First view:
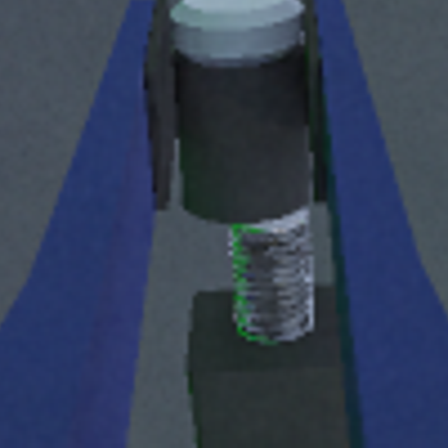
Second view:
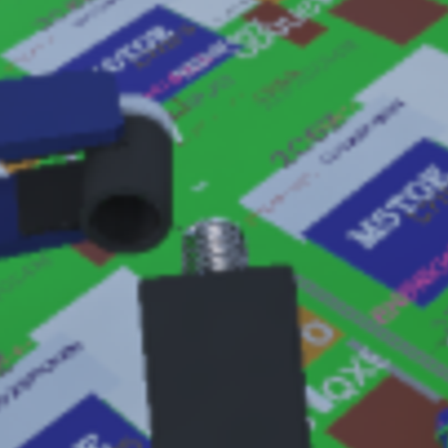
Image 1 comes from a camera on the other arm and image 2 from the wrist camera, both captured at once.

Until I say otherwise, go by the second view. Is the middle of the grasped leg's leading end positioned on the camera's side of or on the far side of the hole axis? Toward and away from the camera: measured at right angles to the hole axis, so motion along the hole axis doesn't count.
Camera's side

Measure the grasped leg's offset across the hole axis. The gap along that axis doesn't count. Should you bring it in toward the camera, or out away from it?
Out away from it

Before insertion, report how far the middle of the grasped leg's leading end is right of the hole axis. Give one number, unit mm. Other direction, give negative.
13.3
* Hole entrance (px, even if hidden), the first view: (246, 198)
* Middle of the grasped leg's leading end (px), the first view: (269, 212)
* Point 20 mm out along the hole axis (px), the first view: (254, 345)
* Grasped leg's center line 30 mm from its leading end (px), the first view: (279, 403)
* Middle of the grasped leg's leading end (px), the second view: (213, 240)
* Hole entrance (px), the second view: (126, 221)
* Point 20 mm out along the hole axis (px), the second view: (123, 315)
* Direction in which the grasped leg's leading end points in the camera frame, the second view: [-0.06, -0.59, 0.81]
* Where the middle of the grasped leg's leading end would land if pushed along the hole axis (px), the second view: (212, 205)
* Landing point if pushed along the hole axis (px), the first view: (266, 155)

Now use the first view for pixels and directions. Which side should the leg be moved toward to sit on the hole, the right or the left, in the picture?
left

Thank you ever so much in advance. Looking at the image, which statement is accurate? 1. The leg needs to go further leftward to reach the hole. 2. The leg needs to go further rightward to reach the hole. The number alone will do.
1
